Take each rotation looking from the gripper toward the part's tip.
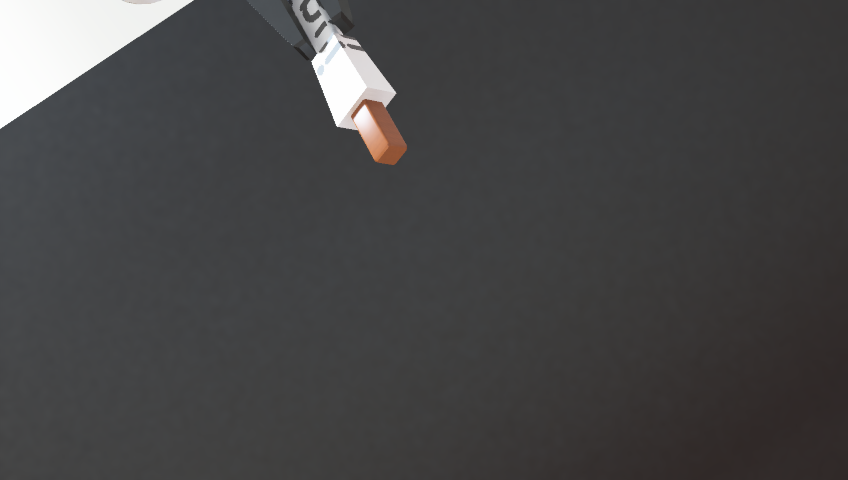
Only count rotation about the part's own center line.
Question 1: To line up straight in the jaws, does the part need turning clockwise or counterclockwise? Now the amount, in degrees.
Counterclockwise, 26.8°

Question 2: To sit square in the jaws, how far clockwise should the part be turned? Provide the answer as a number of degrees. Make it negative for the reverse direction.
-26.8
